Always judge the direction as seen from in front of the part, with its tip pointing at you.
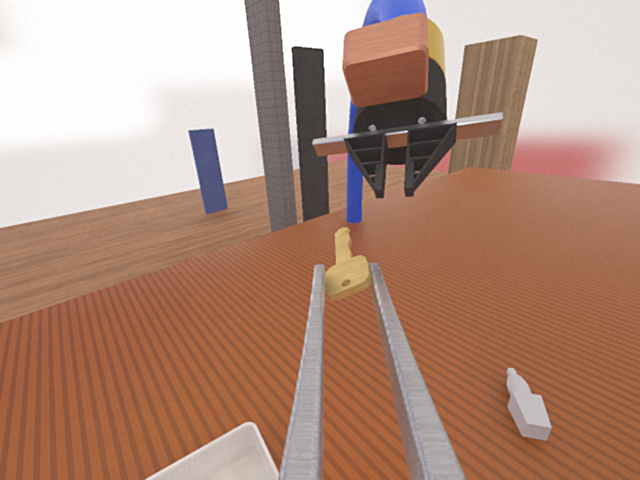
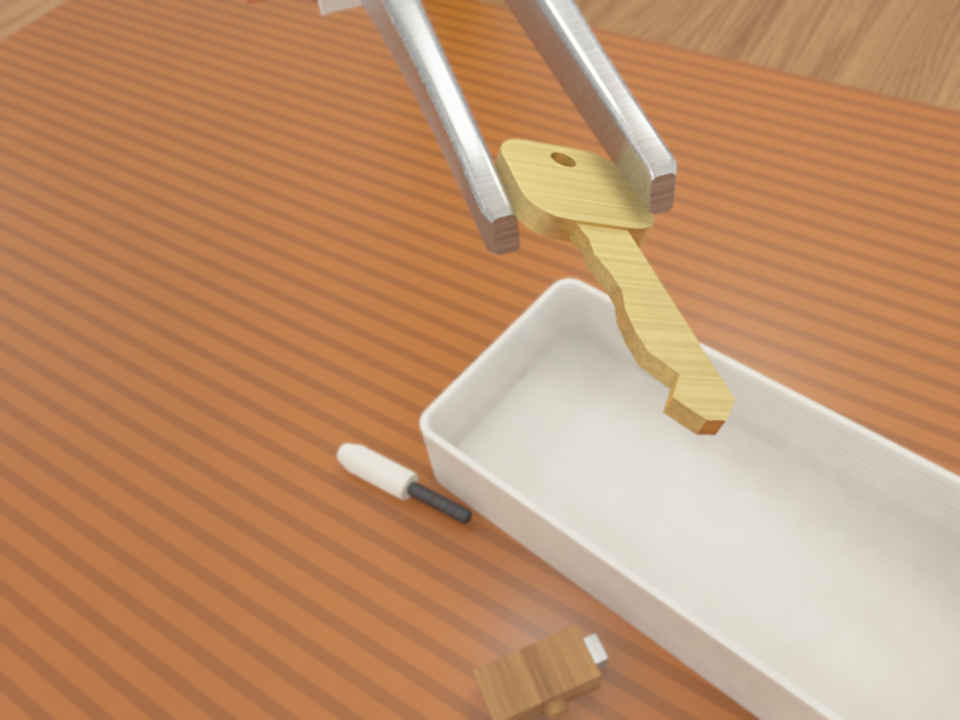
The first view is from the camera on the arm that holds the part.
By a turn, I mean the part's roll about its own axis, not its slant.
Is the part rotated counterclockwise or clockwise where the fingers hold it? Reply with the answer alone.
clockwise

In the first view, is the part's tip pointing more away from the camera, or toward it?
away

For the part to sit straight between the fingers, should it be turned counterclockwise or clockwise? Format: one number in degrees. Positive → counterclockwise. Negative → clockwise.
+26
